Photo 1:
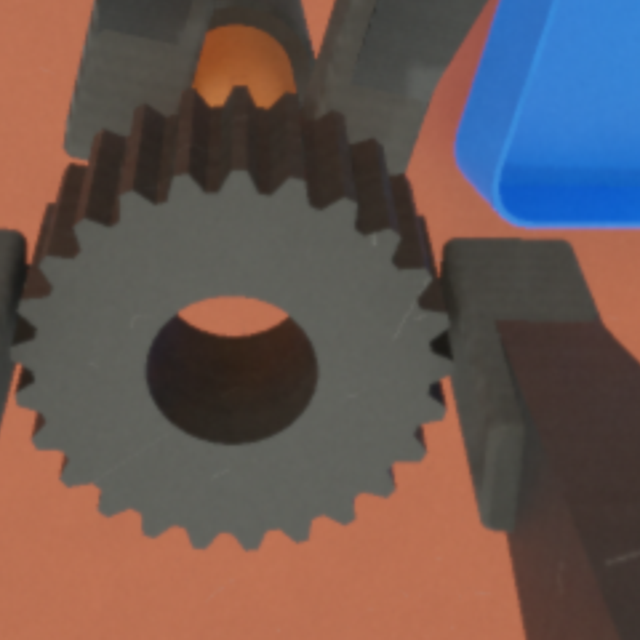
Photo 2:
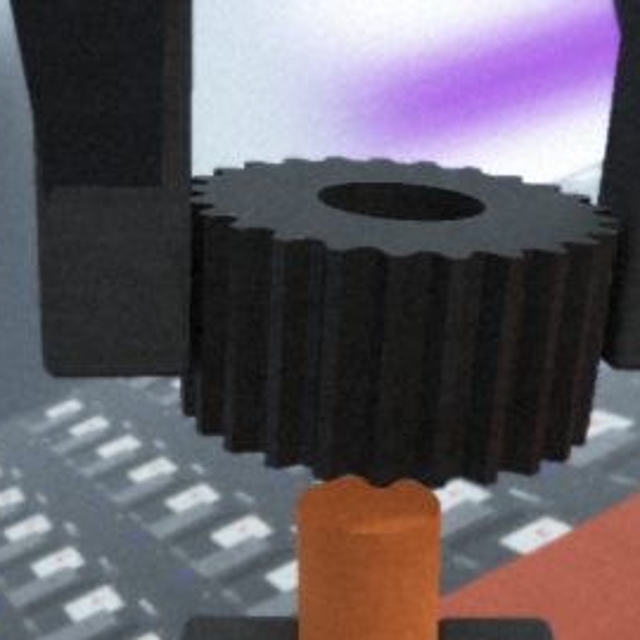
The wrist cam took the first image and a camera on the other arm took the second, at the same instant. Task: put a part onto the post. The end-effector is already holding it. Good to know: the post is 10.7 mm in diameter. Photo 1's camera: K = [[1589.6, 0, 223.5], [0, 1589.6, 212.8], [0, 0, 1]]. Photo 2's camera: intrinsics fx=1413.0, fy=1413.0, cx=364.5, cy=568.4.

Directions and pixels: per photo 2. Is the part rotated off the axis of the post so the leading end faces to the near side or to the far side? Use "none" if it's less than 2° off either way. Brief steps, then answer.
Leading end at [385, 406]
10 mm back along its center line: [395, 271]
If it were straight, that would be at [386, 270]
The difference has a component of 0.7 px to the near side
At about 3.52 px/mm, that's 0.7 / 3.52 = 0.2 mm
Its tail end leans asin(0.2 / 10) = 1° that way, so its leading end points to the far side
Answer: none
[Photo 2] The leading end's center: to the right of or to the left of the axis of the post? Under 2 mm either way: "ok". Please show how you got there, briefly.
Leading end at [385, 406], post at [368, 503]
Gap along the axis ≈ 6.8 mm
Pushed straight on, it lands at [384, 493]
Its miss has a component of 15.3 px right
Scale that way ≈ 13.47 px/mm
Offset = 15.3 / 13.47 = 1.1 mm
Answer: ok
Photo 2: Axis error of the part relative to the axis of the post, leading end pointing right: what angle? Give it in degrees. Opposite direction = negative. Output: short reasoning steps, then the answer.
Leading end at [385, 406]
10 mm back along its center line: [395, 271]
If it were straight, that would be at [386, 270]
The difference has a component of 8.9 px right
At about 14.36 px/mm, that's 8.9 / 14.36 = 0.6 mm
Its tail end leans asin(0.6 / 10) = 3° that way, so its leading end points left
Answer: -3
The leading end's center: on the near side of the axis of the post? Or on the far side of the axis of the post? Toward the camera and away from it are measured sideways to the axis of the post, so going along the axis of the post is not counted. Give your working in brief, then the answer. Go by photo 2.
Photo 2: leading end at [385, 406], post at [368, 503]
Photo 1: leading end at [233, 269], post at [250, 206]
Let g be the gap along the axis, d the offset away from photo 2's camera, and s the offset to the right in photo 2
s ≈ 1.1 mm
In photo 2 it looks 7.1 mm out along the axis: 0.92 g + 0.39 d = 7.1
In photo 1 it looks 4.5 mm out along the axis: 0.46 g + 0.83 d - 0.32 s = 4.5
Solving: g = 6.8 mm, d = 2.1 mm
Answer: Far side
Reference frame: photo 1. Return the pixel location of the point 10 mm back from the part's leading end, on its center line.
[232, 335]
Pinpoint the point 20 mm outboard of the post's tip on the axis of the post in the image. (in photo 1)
[267, 343]
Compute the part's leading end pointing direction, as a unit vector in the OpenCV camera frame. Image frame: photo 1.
[0.01, -0.43, 0.90]
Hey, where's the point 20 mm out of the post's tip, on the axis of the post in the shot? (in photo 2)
[370, 230]
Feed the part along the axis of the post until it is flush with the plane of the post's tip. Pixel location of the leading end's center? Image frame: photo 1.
[229, 226]
